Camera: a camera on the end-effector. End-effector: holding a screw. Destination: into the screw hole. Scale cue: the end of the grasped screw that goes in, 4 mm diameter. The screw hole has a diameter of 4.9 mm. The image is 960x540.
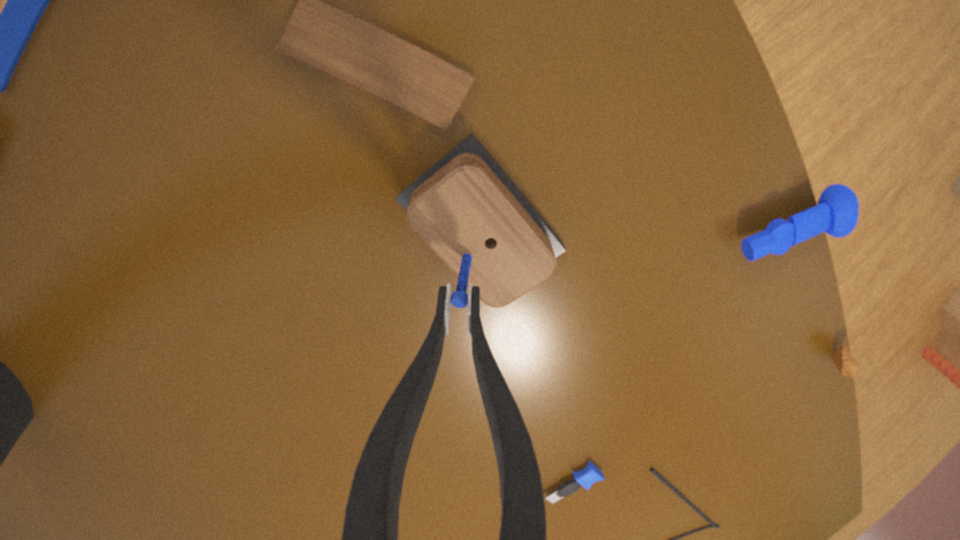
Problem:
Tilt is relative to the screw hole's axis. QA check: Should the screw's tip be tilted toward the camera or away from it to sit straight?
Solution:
The tip should be tilted 16° away from the camera.
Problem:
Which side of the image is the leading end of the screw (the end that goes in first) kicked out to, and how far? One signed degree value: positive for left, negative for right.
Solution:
-7°
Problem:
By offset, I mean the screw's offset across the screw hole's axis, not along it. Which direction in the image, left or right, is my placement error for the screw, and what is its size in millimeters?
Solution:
Left, 9.4 mm
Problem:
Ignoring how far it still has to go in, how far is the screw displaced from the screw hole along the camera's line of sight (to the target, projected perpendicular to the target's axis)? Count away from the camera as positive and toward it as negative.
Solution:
+5.1 mm
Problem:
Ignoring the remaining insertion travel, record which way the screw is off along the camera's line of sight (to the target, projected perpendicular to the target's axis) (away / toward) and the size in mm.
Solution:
Away, 5.1 mm
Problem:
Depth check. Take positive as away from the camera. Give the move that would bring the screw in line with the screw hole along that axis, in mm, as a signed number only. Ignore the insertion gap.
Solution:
-5.1
